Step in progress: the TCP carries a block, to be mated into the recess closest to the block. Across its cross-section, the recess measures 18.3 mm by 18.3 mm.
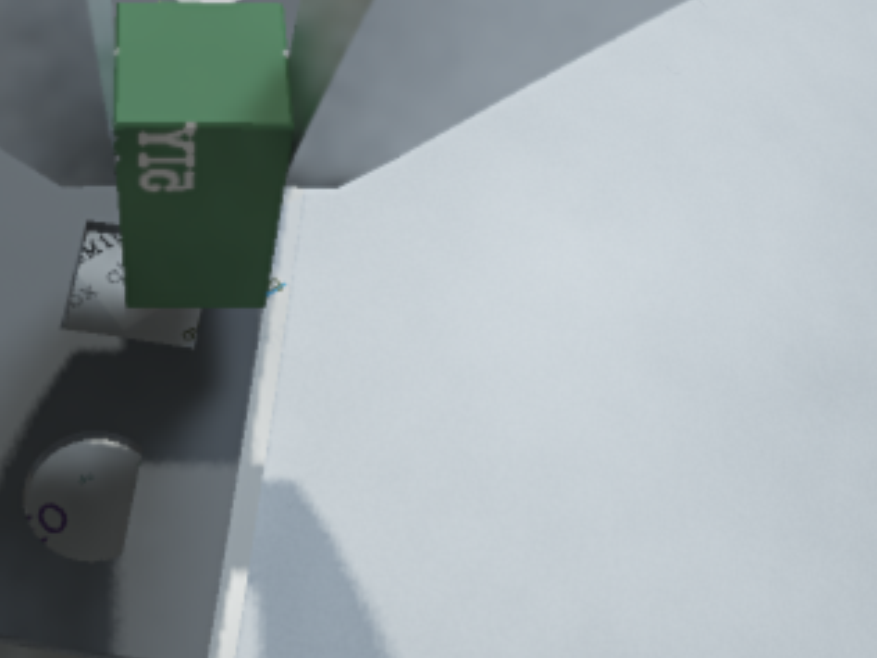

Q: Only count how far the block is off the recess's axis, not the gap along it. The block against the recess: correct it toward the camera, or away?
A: away

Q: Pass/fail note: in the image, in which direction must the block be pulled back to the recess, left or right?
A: Left

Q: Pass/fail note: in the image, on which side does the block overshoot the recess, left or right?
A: Right

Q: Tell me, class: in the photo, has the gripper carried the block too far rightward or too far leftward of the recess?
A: It has carried it too far rightward.

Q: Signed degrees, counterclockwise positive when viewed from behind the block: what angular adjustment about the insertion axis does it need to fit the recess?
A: -10

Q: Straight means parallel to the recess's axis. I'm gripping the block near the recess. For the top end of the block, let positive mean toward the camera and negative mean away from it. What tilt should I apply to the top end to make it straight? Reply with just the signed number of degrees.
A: -2

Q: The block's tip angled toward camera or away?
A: away
